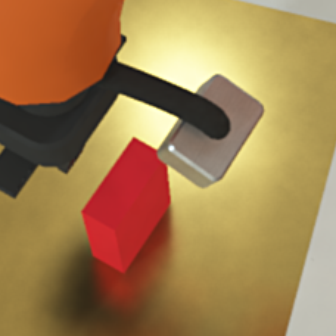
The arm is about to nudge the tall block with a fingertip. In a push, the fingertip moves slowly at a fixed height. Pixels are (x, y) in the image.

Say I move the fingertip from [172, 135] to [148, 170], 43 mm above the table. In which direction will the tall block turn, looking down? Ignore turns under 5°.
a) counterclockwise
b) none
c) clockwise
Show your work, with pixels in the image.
In the image, it goes mostly down.
The center of mass is at [128, 206]. Projected to the push's height, it's at [127, 201].
The push's line passes through the center of mass.
Pushing down, through the center of mass, slides it with almost no turn.
Answer: b
